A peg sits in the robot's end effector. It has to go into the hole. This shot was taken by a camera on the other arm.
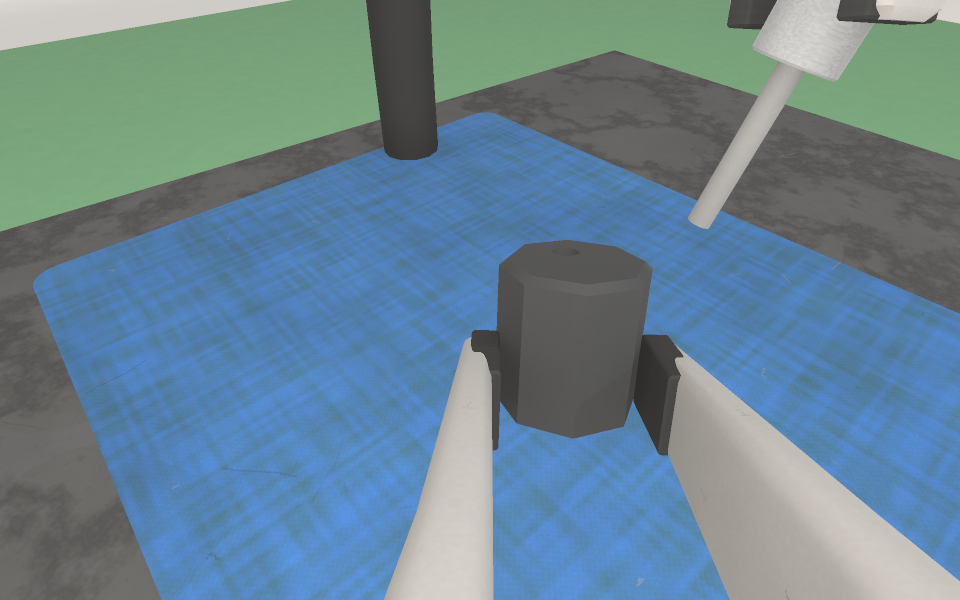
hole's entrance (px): (565, 251)
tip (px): (698, 222)
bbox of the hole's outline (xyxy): [552, 247, 579, 255]
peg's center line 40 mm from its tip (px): (807, 39)
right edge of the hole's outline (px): (579, 253)
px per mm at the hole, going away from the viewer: 1.5
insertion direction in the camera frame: [-0.02, 0.92, 0.39]
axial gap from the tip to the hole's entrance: 4 mm
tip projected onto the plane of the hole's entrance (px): (695, 238)
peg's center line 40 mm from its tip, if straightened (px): (732, 26)

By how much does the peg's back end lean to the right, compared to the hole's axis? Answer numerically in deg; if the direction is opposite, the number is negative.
19

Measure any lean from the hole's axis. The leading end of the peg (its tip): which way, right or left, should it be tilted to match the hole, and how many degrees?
Right, 19°

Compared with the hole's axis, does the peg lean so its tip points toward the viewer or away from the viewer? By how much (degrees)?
away, 6°

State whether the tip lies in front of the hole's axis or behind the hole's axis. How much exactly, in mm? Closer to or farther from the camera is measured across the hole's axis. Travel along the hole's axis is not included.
behind, 20 mm

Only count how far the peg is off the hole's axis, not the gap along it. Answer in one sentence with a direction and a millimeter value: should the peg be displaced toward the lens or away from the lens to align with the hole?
It should be displaced 20 mm toward the lens.

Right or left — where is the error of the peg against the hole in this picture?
Right

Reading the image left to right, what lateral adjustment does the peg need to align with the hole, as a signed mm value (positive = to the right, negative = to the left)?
-27 mm
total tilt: 20°
